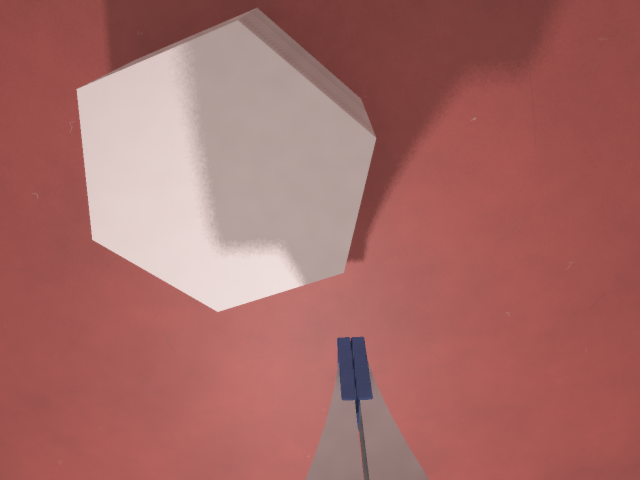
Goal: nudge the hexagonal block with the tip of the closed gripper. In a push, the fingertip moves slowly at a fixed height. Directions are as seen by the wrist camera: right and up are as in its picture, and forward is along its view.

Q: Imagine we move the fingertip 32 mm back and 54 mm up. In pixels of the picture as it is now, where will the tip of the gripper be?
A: (356, 202)

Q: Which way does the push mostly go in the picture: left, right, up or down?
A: up

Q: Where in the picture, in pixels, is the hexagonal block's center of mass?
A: (236, 163)

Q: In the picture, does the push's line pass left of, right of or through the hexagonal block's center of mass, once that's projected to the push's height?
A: Right of it

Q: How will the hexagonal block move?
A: It slides, and turns counterclockwise by about 25° (seen from above).

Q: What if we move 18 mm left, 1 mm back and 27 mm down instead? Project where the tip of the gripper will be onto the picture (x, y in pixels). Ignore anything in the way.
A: (303, 424)

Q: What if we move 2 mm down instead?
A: (350, 357)

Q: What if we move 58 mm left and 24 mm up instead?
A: (196, 288)
